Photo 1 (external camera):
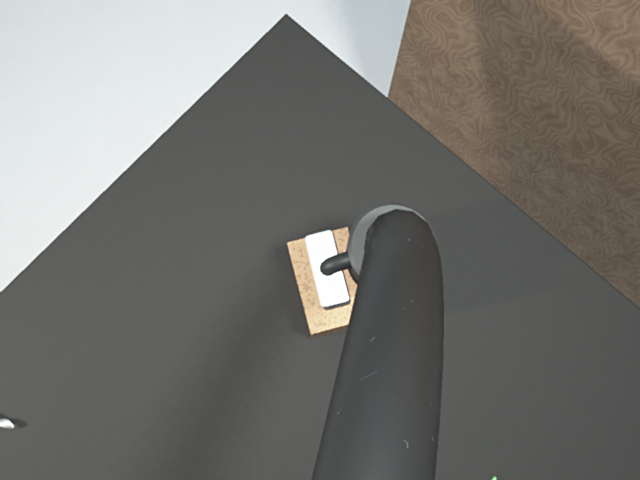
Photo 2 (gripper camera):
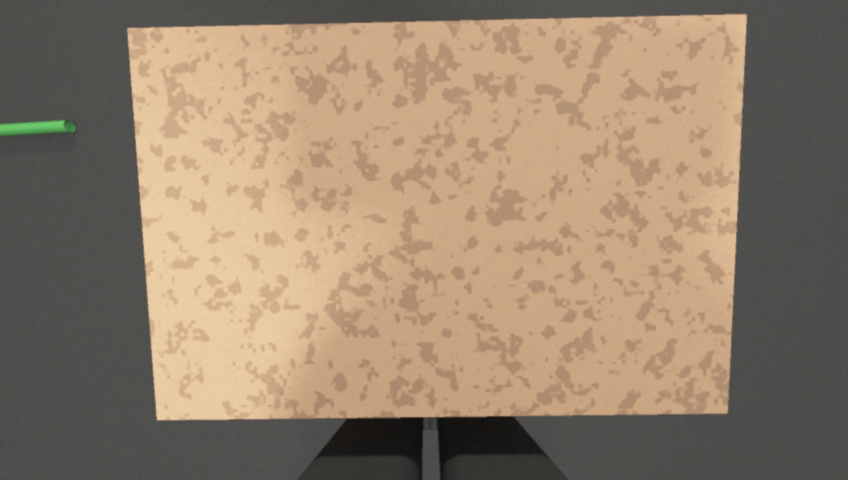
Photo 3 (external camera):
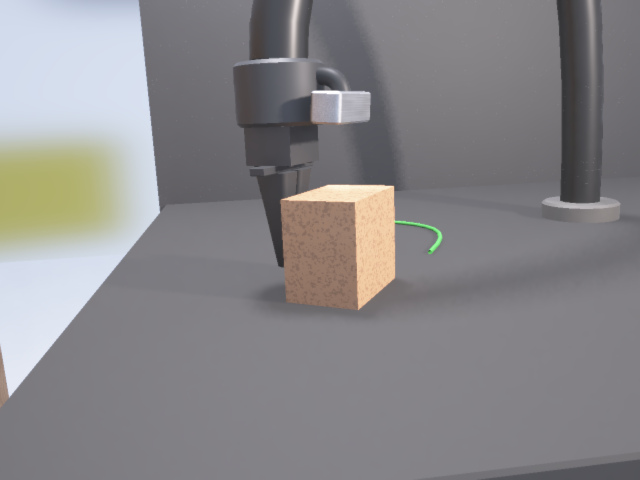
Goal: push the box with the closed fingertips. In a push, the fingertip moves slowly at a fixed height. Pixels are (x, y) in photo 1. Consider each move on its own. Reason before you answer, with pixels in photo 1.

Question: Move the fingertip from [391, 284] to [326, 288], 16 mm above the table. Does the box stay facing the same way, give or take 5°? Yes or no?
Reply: Center of mass: [328, 285]
Looking along the push, its line passes 1 mm right of the center of mass.
That leaves almost no lever to turn it.
Answer: Yes

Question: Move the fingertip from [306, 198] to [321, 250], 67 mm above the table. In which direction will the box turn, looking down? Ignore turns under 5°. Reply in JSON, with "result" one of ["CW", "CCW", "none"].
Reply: Center of mass: [328, 285]
The line of the push goes through the center of mass.
That leaves almost no lever to turn it.
Answer: {"result": "none"}

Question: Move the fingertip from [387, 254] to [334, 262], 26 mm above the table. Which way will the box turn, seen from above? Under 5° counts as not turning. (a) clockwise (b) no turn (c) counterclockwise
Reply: Center of mass: [328, 285]
Looking along the push, its line passes 24 mm right of the center of mass.
Pushing on the right turns it counterclockwise.
Answer: c

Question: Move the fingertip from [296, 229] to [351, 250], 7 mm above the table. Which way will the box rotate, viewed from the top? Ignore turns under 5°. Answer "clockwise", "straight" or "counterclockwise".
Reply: Center of mass: [328, 285]
Looking along the push, its line passes 48 mm left of the center of mass.
Pushing on the left turns it clockwise.
Answer: clockwise

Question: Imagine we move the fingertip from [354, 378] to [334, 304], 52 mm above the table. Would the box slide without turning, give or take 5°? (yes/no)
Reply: Center of mass: [328, 285]
The line of the push goes through the center of mass.
That leaves almost no lever to turn it.
Answer: yes

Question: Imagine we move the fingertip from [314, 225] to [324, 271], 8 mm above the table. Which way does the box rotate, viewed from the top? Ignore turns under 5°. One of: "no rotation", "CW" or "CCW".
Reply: Center of mass: [328, 285]
The line of the push goes through the center of mass.
That leaves almost no lever to turn it.
Answer: no rotation

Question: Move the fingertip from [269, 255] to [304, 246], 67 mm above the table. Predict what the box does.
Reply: Center of mass: [328, 285]
Looking along the push, its line passes 39 mm left of the center of mass.
Pushing on the left turns it clockwise.
Answer: It slides, and turns clockwise by about 15° (seen from above).

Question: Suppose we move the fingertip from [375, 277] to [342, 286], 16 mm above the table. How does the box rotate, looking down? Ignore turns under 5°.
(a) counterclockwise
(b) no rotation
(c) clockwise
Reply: Center of mass: [328, 285]
Looking along the push, its line passes 2 mm left of the center of mass.
That leaves almost no lever to turn it.
Answer: b
